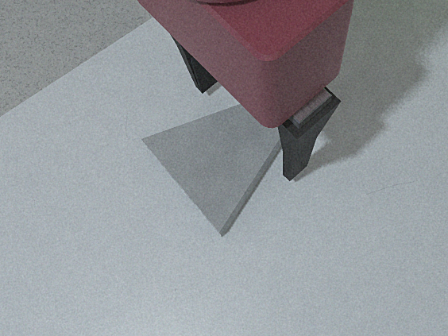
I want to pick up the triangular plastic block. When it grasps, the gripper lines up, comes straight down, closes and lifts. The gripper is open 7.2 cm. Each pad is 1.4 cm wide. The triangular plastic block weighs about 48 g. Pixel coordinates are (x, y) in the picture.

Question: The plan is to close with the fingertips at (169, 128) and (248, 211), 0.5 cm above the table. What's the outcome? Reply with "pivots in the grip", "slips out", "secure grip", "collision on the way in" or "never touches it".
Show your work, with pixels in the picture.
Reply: Way in: clear.
The fingers overlap it by 0.9 cm from their tips.
Width at the pads: 6.4 cm
Once gripped, the pads press on it about 20° from head-on.
Weight: about 48 g
Center of mass: (229, 150), 1.7 cm horizontally from the middle of where it's gripped
The pads can hold that.
Answer: secure grip
